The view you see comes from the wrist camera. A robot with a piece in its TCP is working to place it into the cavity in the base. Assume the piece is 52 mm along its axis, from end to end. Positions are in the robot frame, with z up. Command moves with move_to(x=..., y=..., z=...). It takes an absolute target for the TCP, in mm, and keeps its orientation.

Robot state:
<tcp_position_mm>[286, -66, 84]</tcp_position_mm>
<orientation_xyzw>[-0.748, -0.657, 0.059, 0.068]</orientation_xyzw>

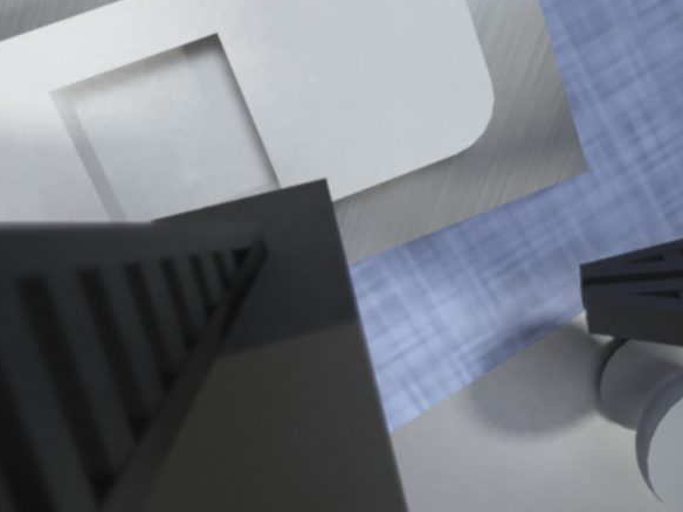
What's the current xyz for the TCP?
[286, -66, 84]
